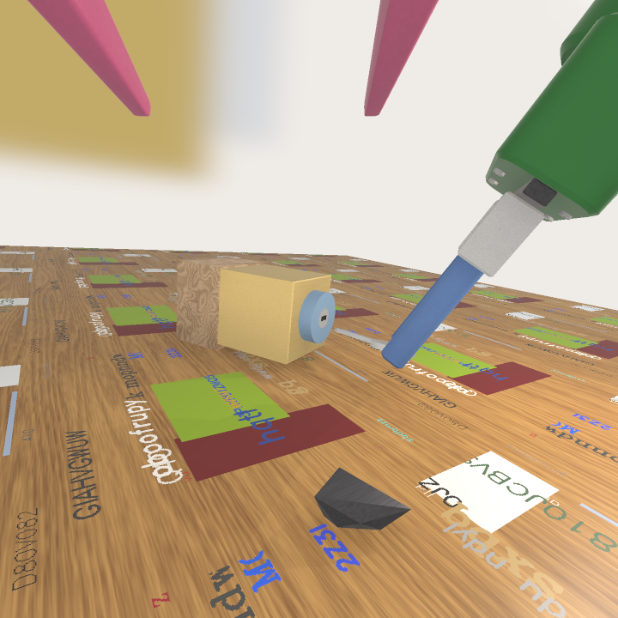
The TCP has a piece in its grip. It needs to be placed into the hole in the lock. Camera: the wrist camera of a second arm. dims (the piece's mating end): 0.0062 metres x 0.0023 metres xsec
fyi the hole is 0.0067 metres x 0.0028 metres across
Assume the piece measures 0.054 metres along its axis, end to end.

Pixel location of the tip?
(335, 329)
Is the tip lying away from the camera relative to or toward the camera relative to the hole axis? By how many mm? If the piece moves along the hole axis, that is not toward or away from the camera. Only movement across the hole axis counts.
Away, 11 mm
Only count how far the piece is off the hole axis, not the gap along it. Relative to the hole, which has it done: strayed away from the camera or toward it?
away
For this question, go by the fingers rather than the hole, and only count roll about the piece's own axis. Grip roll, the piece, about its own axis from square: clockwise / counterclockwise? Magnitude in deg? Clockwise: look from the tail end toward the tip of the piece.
Can't tell exactly from this view: somewhere between 21° clockwise and 25° counterclockwise. I'd look again from closer, or from another side.
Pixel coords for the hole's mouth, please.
(323, 318)
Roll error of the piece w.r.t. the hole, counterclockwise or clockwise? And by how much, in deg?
Hard to tell from this view: somewhere between 36° clockwise and 10° counterclockwise. A closer look or another angle would help.
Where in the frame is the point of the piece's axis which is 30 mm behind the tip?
(375, 342)
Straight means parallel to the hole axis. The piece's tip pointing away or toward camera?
away
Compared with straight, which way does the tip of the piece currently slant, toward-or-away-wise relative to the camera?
Away from the camera
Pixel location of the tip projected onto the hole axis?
(330, 319)
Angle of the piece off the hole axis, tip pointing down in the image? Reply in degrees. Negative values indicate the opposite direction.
-4
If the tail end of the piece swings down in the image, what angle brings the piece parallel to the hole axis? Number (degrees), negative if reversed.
-4
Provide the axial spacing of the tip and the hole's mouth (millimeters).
4 mm
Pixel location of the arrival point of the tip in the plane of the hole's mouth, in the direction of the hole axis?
(329, 327)
